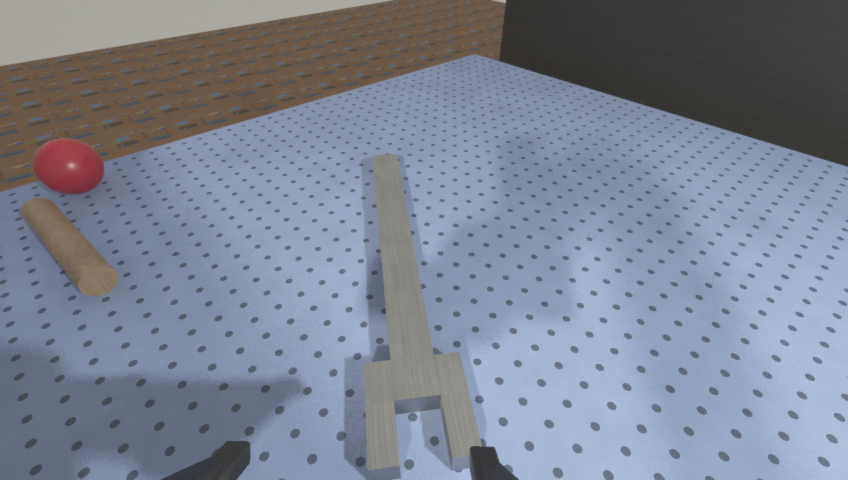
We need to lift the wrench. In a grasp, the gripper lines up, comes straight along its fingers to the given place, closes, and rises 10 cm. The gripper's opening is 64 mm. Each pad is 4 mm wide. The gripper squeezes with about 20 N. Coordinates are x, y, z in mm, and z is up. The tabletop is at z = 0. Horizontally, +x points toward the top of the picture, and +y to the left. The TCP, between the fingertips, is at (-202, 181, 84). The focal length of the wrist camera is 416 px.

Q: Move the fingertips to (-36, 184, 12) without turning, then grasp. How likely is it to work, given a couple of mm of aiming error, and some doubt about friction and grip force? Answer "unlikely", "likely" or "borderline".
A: borderline

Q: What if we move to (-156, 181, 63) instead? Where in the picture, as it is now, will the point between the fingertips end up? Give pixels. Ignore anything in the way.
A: (378, 358)

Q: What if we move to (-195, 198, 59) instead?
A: (321, 465)
